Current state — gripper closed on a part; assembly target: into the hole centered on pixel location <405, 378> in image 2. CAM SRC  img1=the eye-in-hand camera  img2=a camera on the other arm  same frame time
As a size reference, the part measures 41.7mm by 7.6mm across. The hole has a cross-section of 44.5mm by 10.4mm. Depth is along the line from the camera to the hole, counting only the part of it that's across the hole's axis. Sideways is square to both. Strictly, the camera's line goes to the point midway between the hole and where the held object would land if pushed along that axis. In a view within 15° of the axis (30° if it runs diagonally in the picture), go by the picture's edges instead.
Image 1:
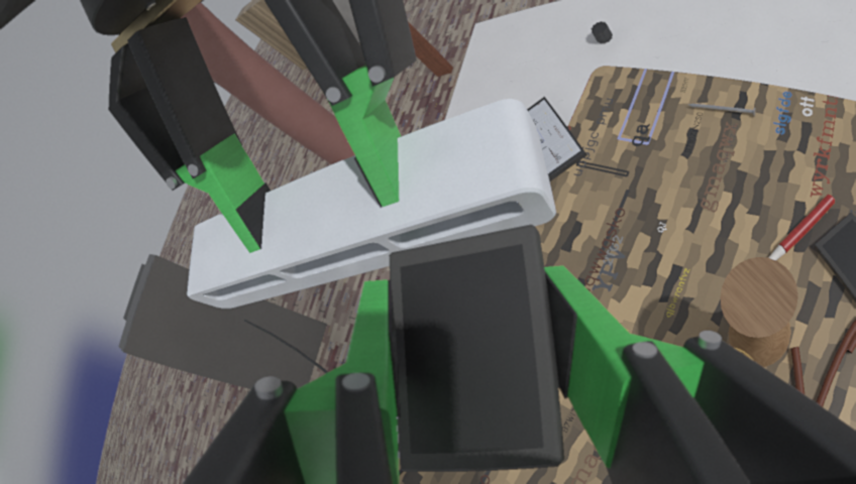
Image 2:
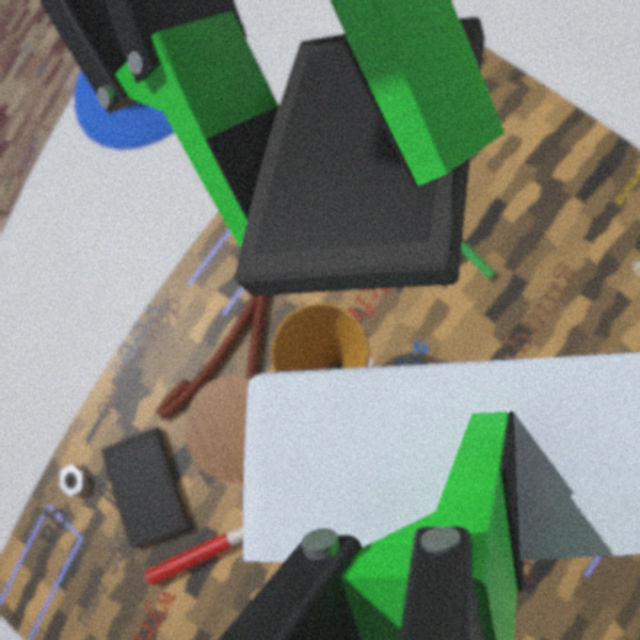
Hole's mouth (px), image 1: [454, 226]
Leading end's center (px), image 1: [462, 241]
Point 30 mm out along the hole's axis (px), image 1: [464, 318]
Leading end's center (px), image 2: [340, 283]
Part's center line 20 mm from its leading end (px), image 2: [357, 187]
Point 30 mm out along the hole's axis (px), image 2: [410, 233]
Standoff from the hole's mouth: 13 mm
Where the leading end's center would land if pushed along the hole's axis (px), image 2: [335, 356]
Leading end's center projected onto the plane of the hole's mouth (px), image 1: [456, 199]

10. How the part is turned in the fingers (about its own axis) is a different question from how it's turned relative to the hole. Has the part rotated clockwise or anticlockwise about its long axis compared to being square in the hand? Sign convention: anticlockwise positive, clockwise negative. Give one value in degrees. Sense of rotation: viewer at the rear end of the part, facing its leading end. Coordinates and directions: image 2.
+25

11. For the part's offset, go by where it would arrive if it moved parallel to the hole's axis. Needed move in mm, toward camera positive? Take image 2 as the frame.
-13 mm

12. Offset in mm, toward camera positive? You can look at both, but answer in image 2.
13 mm

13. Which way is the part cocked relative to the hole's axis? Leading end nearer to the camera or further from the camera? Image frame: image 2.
Nearer

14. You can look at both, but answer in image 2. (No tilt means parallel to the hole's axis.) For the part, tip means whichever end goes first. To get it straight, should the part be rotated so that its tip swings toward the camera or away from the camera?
Away from the camera

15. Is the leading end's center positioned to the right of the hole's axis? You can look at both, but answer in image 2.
No

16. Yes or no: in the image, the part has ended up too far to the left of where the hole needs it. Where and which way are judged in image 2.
Yes

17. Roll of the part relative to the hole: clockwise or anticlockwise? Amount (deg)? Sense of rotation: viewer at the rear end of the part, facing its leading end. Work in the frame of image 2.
4° clockwise

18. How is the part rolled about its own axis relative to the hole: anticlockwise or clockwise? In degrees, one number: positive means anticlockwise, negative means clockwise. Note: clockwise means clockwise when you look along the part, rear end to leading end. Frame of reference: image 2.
-4

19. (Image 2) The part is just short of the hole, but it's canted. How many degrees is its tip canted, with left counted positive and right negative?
+4°

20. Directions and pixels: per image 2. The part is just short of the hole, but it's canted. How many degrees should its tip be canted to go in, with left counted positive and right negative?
-4°
